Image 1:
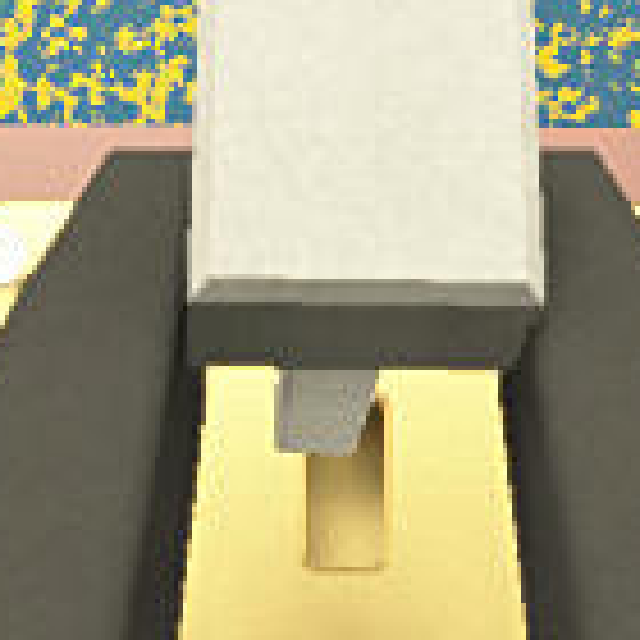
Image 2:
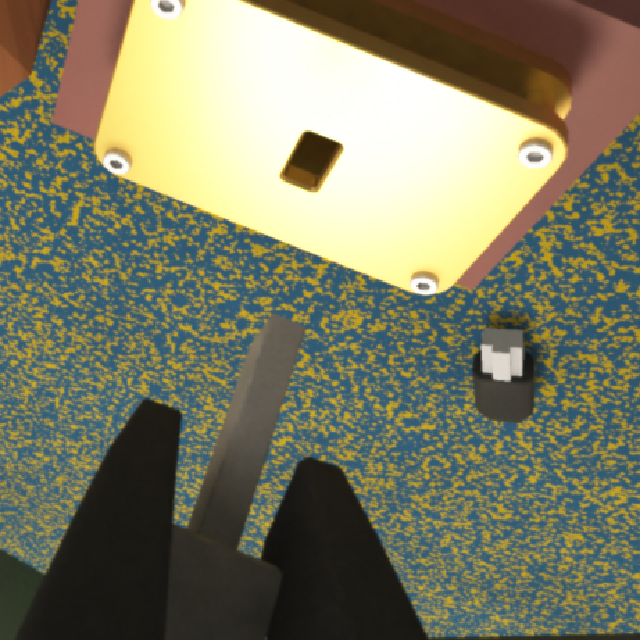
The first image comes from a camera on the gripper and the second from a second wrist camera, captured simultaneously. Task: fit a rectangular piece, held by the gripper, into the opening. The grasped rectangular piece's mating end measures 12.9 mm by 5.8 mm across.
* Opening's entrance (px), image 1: (345, 479)
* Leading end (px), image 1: (315, 361)
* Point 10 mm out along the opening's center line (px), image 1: (348, 460)
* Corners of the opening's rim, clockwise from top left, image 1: (307, 397), (384, 397), (385, 564), (305, 564)
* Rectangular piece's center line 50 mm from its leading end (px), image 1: (362, 150)
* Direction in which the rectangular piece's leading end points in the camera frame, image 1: [-0.06, 0.47, 0.88]
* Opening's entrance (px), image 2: (310, 162)
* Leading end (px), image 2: (276, 338)
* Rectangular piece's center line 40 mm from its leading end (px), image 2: (198, 577)
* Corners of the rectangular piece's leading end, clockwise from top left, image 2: (272, 312), (307, 327), (280, 363), (248, 349)
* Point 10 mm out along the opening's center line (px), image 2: (299, 204)
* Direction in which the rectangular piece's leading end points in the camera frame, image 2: [0.30, -0.76, 0.58]
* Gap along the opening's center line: 35.4 mm
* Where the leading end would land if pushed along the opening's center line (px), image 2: (320, 177)
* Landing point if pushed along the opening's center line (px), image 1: (312, 446)

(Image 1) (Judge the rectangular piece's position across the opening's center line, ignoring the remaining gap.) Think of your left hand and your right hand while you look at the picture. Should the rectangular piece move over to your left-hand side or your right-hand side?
It should move over to the right-hand side.

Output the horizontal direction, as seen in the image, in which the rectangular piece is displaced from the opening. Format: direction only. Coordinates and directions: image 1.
left

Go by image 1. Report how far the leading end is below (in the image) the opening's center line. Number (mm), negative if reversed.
-2.7

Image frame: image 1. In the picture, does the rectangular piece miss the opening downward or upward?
It misses upward in the picture.

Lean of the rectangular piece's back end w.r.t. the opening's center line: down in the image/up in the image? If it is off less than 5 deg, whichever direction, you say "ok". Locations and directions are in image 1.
ok

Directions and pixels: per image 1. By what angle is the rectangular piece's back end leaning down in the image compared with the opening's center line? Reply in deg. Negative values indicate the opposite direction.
-1
